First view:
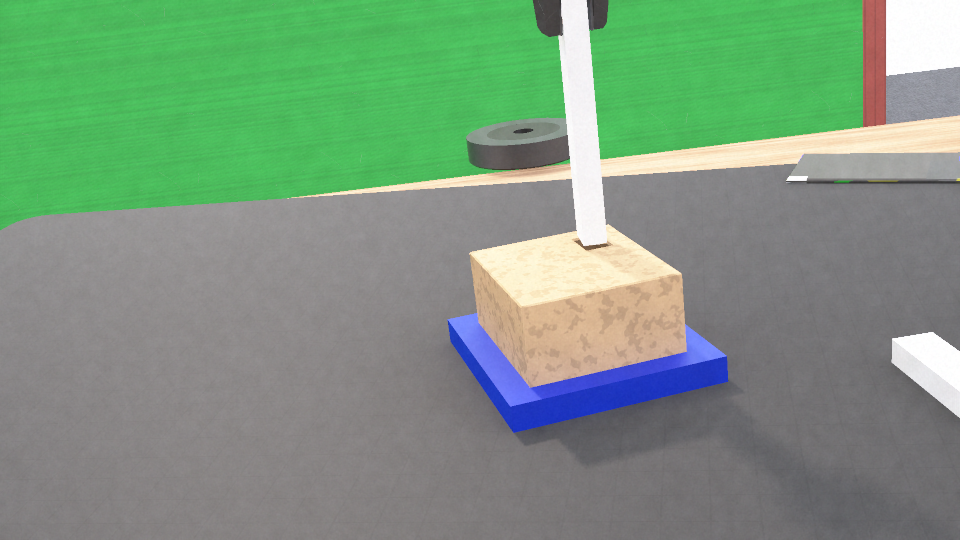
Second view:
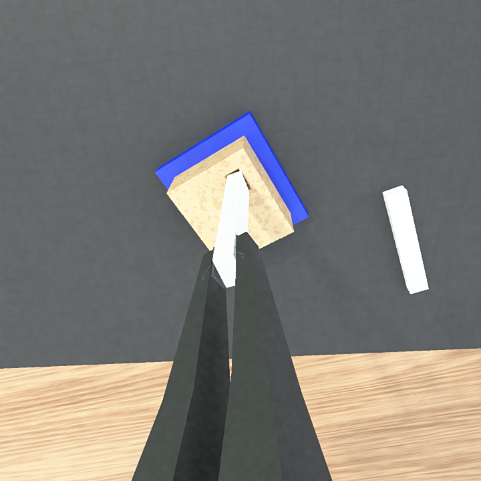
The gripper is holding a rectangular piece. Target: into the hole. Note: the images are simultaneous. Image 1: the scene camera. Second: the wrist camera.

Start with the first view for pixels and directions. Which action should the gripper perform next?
Turn the rectangular piece 11° anticlockwise, as seen from its back end. Then push it straight in.
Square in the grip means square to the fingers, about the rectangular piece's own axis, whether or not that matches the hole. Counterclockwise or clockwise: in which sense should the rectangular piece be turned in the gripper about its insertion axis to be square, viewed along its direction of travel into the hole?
Counterclockwise
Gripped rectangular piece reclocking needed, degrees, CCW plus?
+12°
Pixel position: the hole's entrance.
(592, 242)
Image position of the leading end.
(592, 239)
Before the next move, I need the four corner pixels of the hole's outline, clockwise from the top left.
(573, 239), (596, 234), (610, 245), (587, 249)
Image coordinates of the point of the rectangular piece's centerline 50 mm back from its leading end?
(575, 58)
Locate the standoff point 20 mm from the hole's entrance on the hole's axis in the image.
(585, 172)
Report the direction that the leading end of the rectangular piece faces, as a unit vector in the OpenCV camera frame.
[0.12, 0.94, 0.33]
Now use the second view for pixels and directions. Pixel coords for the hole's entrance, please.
(238, 182)
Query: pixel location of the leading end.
(238, 183)
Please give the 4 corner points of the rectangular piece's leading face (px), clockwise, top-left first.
(227, 175), (240, 170), (249, 191), (236, 195)
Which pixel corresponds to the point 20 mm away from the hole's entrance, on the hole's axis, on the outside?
(236, 200)
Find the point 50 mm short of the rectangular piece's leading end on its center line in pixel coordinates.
(232, 238)
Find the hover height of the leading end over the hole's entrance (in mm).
0.8 mm
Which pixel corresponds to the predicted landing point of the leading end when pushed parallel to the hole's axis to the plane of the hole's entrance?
(238, 182)
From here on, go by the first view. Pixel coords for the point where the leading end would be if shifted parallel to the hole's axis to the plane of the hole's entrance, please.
(592, 242)
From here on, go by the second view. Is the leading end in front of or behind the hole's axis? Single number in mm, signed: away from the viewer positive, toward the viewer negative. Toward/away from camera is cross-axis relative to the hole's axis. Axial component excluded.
0.0
